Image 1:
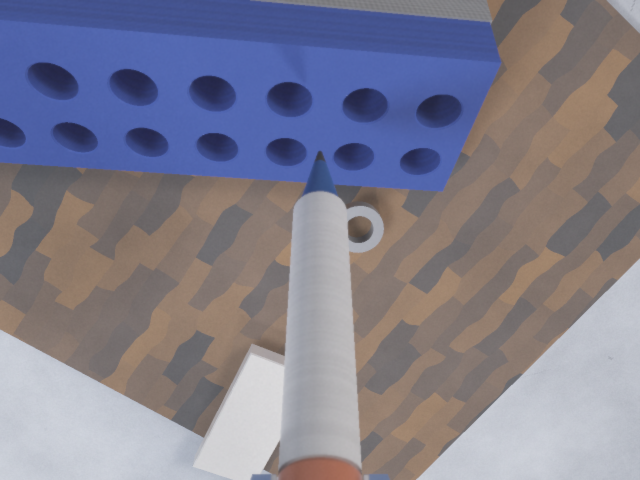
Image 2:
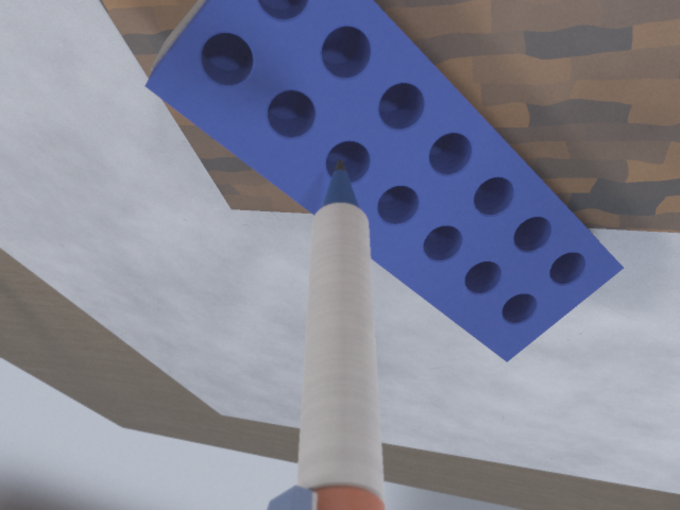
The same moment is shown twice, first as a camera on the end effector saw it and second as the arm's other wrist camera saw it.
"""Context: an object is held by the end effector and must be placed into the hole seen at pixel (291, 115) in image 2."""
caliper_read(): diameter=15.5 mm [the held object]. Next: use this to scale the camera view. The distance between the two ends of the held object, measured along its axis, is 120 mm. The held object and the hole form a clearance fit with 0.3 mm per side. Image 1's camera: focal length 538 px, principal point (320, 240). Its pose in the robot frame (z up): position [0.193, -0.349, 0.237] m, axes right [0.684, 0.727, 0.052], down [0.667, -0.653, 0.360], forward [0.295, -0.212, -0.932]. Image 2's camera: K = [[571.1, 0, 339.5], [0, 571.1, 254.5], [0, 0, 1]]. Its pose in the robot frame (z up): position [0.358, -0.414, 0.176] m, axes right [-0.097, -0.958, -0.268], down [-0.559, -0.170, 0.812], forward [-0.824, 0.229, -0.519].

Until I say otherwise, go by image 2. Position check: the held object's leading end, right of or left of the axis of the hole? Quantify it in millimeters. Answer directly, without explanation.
10.0 mm right
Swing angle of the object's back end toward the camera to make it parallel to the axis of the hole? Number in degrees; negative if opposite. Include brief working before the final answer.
If it were straight, the object would be seen about 24° from end-on
It's seen about 33° from end-on
Its back end leans 33 - 24 = 9° away from the camera, so its leading end points toward the camera
So: 9
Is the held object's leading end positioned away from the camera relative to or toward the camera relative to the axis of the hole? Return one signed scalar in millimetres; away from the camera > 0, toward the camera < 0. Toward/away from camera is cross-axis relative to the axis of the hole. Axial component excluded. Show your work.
Image 2: leading end at (340, 161), hole at (291, 115)
Image 1: leading end at (320, 152), hole at (365, 107)
Let g be the gap along the axis, d the offset away from image 2's camera, and s the offset to the right in image 2
s ≈ 10.0 mm
In image 2 it looks 17.5 mm out along the axis: 0.31 g + 0.95 d - 0.08 s = 17.5
In image 1 it looks 13.5 mm out along the axis: 0.68 g - 0.49 d + 0.55 s = 13.5
Solving: g = 20.8 mm, d = 12.5 mm
So: 12.5
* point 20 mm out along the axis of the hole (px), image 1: (367, 148)
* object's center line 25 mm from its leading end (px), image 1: (320, 198)
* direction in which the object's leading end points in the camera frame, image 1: [0.00, -0.67, 0.74]
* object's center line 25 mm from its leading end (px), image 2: (340, 210)
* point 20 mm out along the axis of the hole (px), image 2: (297, 135)
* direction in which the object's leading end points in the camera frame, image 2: [0.00, -0.67, 0.74]
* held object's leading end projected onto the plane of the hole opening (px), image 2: (330, 138)
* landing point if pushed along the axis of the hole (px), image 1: (320, 109)
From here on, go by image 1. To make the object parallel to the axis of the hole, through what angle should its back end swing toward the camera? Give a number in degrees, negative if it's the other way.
-14
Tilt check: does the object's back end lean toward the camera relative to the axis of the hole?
yes
